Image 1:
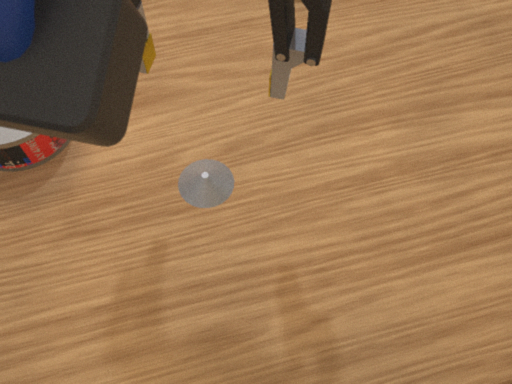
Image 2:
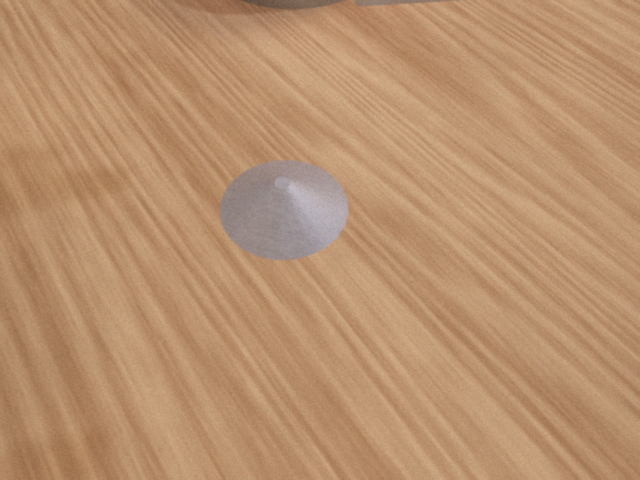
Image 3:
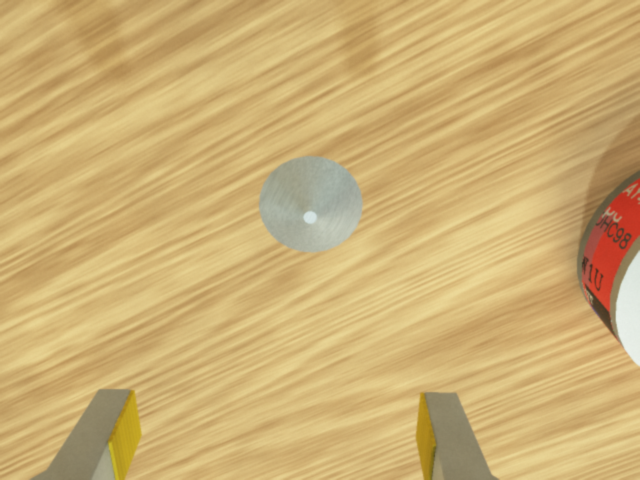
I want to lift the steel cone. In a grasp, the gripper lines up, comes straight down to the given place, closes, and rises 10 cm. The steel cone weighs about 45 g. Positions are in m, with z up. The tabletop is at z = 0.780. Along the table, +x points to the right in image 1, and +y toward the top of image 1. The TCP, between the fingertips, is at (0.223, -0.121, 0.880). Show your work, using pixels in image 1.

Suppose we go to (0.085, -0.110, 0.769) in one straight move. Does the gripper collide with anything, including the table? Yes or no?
Path of the gripper's tip: (211, 75) to (41, 160)
Height above the table: 0.100 m to -0.011 m
After 0.104 m, a finger hits the can at (54, 113).
Answer: Yes
